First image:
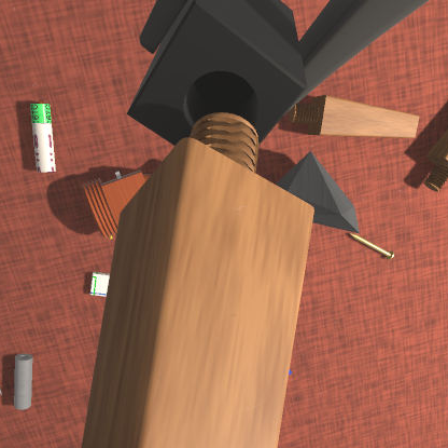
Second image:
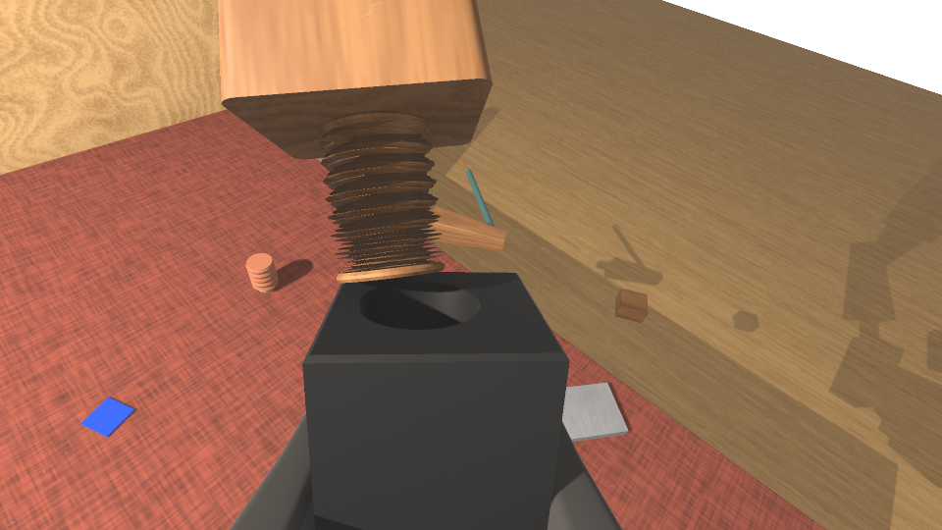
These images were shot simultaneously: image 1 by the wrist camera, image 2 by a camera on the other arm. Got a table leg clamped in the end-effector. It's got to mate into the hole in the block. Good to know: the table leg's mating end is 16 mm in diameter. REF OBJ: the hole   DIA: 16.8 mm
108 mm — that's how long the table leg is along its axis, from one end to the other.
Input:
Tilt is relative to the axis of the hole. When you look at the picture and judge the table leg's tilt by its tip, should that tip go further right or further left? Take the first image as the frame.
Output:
The tip should go further left.
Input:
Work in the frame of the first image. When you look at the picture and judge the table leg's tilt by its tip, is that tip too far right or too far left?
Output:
The tip is too far right.
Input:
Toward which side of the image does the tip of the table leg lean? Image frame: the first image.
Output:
Right
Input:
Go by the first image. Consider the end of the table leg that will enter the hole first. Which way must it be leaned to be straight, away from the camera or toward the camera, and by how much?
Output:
Away from the camera, 19°
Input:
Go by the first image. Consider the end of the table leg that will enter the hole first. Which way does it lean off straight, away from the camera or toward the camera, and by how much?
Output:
Toward the camera, 19°
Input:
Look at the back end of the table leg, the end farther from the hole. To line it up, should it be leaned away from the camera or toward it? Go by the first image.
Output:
Toward it
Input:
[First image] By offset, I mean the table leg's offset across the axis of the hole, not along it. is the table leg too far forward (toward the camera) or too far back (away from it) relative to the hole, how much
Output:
too far back, 5.3 mm
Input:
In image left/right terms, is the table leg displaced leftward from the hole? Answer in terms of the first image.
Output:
No
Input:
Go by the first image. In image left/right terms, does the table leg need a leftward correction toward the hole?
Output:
Yes
